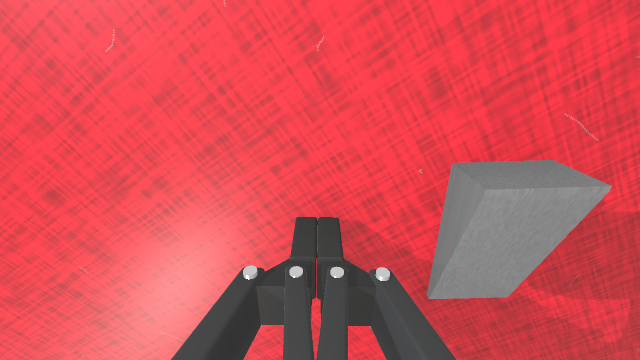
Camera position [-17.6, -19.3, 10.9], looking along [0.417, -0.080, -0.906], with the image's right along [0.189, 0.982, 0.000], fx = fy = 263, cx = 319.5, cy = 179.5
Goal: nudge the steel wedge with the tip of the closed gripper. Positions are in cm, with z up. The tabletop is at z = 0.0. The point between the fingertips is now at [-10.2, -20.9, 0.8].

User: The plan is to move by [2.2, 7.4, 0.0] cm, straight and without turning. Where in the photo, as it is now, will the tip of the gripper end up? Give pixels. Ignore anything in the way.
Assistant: [476, 249]

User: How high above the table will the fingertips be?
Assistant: 0.8 cm

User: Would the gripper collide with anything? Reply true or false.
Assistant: true

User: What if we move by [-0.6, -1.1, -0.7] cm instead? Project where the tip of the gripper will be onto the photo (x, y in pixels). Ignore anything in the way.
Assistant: [292, 221]

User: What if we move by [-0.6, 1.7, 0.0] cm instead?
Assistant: [352, 219]
